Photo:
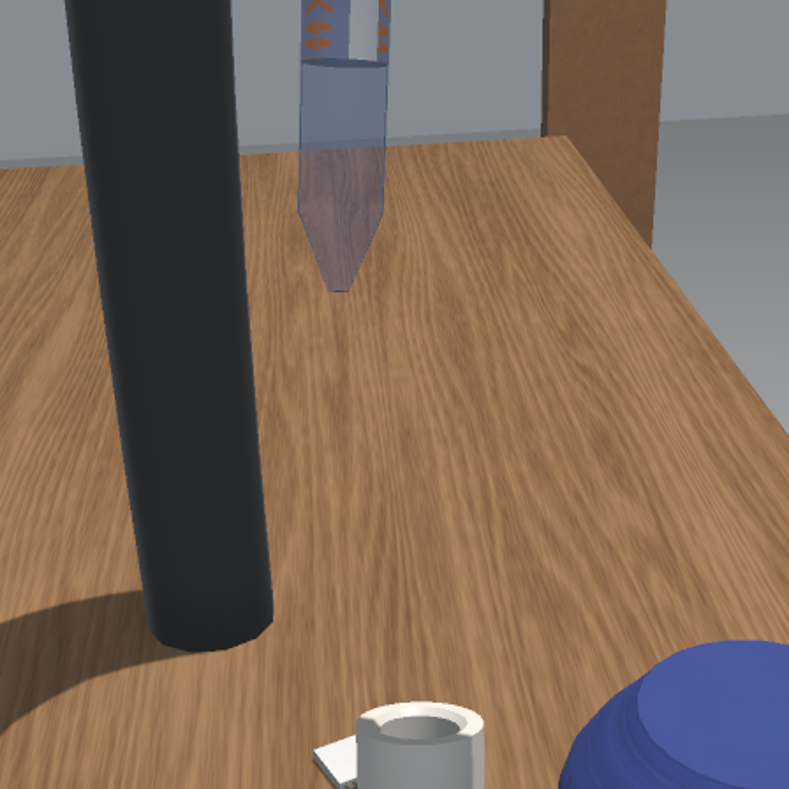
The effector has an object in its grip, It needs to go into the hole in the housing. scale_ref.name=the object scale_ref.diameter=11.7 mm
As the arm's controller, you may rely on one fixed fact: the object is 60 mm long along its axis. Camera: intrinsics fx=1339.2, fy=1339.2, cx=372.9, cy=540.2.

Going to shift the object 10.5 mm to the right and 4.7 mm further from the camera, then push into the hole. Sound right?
No. Swing the object's tail end 3° to the left and 2° further from the camera, pivoting on its tip. Then make that move, and push it straight in.
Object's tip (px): (338, 291)
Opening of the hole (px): (419, 722)
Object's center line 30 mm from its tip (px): (344, 63)
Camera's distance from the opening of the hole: 20.6 cm
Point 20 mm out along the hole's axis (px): (417, 595)
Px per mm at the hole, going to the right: 6.6
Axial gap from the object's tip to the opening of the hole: 64.8 mm
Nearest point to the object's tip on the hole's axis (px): (413, 289)
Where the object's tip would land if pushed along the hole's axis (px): (349, 734)
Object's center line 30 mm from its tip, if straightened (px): (332, 64)
